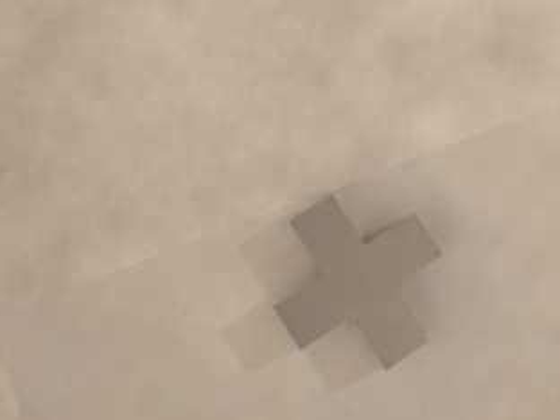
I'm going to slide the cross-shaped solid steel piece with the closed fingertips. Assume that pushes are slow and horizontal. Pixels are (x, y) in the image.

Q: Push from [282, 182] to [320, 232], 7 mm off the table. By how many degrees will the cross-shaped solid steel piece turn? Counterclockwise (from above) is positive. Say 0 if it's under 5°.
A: 0
